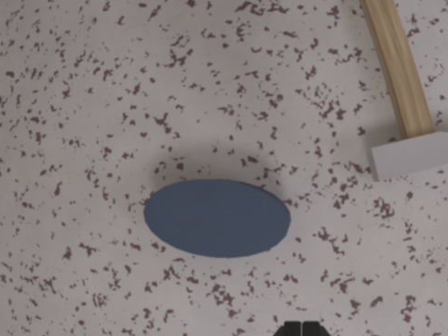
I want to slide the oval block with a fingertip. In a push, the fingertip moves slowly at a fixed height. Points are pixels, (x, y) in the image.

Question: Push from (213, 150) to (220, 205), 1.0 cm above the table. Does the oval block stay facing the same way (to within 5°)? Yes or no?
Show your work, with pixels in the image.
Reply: In the image, it goes mostly down.
The center of mass is at (219, 216).
The push's line passes through the center of mass.
Pushing down, through the center of mass, slides it with almost no turn.
Answer: Yes
